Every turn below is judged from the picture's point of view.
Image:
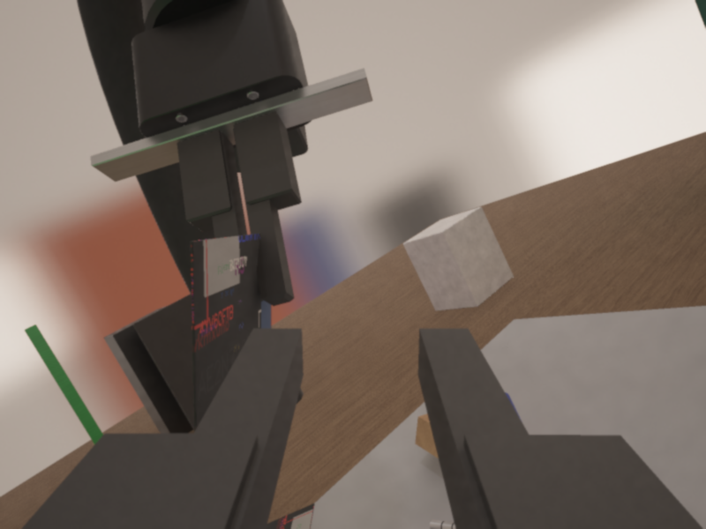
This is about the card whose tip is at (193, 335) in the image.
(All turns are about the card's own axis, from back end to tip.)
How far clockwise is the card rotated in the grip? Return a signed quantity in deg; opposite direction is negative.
+16.6
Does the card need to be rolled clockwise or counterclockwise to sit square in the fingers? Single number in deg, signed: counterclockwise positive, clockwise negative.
+16.6
